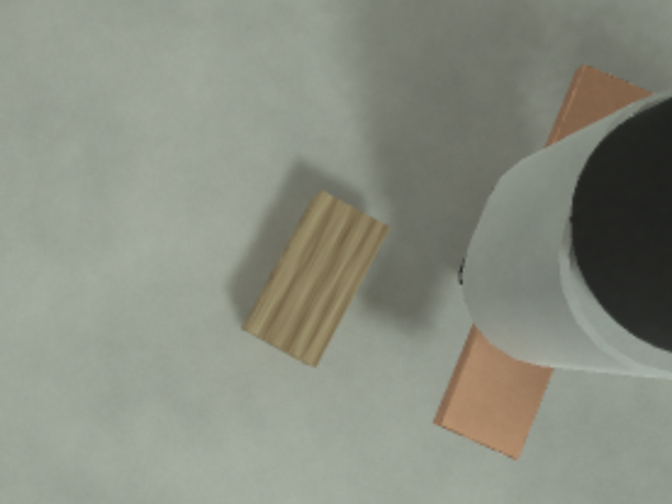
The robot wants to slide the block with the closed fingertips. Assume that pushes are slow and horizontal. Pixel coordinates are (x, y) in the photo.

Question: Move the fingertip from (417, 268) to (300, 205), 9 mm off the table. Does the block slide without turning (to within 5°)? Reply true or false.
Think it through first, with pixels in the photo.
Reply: In the photo, it goes mostly left.
The center of mass is at (312, 280).
The push's line passes above the center of mass.
Pushing left, above the center of mass, turns it counterclockwise.
Answer: false
